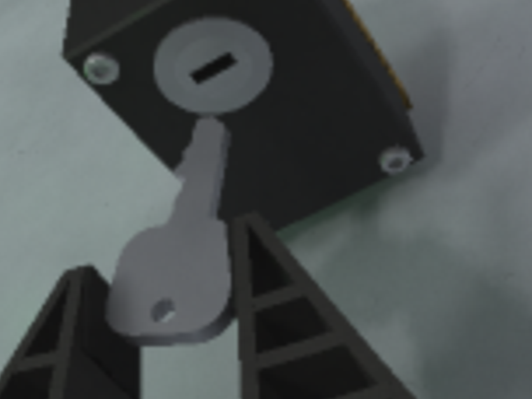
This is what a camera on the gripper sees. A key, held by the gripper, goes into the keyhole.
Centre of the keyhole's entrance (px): (213, 68)
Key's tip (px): (208, 122)
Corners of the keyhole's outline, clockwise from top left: (188, 73), (229, 51), (238, 62), (198, 85)
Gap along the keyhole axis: 10.4 mm
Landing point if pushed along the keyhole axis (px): (204, 86)

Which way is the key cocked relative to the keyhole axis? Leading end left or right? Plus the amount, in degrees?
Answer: 12.4° right

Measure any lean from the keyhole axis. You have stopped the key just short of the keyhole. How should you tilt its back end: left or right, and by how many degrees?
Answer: Right, 12.4°

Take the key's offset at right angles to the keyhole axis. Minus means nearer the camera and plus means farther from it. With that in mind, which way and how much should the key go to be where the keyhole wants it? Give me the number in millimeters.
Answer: -3.9 mm

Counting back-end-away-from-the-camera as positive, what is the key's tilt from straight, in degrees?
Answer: 6.3 degrees

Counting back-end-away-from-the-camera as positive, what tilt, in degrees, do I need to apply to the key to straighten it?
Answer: -6.3 degrees

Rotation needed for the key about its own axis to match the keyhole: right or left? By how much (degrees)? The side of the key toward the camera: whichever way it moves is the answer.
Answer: 9.5° left

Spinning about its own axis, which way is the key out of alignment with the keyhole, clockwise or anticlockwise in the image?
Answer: It's out clockwise.
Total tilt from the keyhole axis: 13.9°
